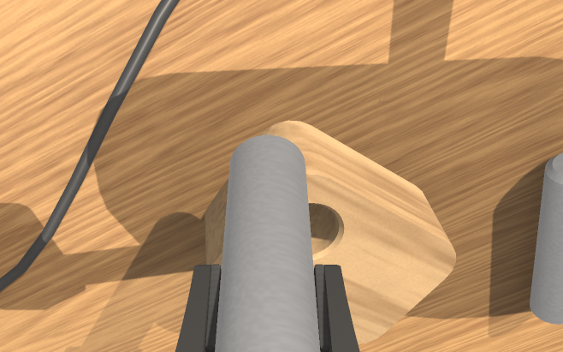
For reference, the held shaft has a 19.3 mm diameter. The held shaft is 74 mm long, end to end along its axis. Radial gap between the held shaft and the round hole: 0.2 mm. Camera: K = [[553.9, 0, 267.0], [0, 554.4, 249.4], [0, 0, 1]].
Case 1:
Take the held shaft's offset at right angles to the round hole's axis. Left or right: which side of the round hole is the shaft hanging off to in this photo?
left

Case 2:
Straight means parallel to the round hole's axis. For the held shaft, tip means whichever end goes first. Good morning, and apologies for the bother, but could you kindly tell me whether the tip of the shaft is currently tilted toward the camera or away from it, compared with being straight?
Toward

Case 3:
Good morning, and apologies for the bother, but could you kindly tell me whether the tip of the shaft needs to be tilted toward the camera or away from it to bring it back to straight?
Away

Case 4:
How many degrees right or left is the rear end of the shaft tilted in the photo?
7° left.

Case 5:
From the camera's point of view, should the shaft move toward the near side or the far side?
Toward the far side.

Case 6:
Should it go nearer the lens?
No

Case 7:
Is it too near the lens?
Yes
